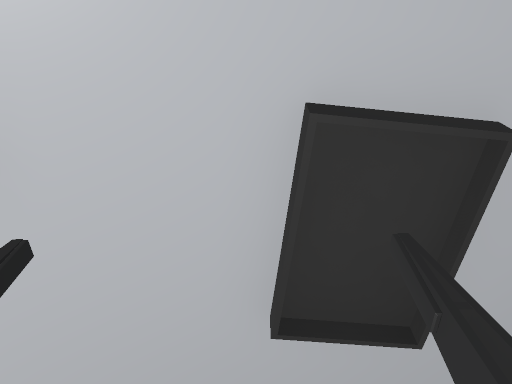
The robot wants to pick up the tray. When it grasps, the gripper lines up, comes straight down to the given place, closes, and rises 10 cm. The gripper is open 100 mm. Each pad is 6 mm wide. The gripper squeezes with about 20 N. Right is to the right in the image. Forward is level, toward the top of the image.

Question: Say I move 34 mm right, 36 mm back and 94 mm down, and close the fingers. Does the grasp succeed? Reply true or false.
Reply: true
